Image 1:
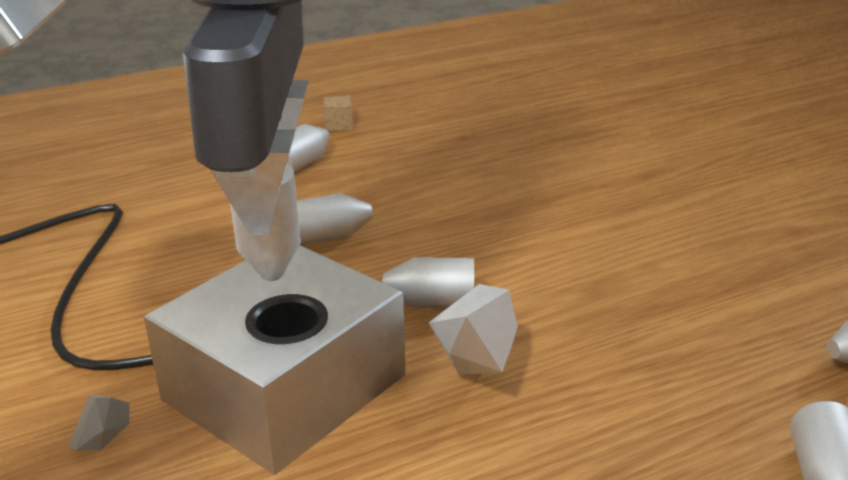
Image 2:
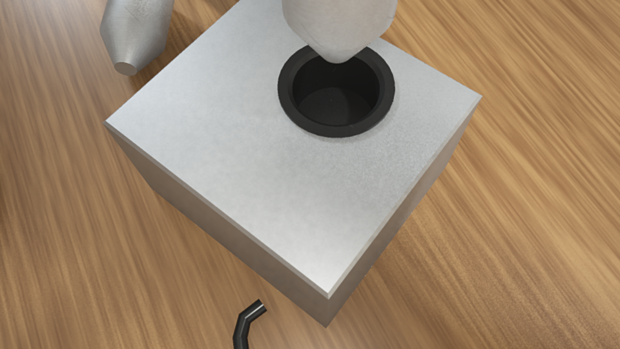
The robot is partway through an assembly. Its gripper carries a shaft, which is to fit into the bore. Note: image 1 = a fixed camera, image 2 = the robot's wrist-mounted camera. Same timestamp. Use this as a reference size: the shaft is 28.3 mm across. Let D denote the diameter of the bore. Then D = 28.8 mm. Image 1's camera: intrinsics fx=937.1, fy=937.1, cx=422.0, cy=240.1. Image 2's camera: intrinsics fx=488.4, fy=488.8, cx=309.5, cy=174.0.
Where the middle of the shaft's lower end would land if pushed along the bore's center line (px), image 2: [334, 96]
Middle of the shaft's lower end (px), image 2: [336, 49]
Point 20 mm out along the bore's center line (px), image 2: [338, 43]
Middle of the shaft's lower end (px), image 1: [272, 275]
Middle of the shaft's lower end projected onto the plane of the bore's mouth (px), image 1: [277, 316]
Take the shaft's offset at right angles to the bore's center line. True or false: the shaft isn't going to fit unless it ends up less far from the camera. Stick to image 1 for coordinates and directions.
True
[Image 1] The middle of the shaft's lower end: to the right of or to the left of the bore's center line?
Left
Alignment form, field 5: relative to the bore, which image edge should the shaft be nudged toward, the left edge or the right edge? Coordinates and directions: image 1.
Right edge
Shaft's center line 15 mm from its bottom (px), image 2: [338, 9]
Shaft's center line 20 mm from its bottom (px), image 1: [267, 237]
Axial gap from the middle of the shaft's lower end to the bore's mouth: 22.5 mm
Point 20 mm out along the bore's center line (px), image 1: [282, 280]
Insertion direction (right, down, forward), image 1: [0.02, 0.86, 0.51]
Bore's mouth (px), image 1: [286, 317]
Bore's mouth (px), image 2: [336, 84]
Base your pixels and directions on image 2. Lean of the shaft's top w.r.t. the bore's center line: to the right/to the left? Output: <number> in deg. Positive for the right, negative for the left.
0
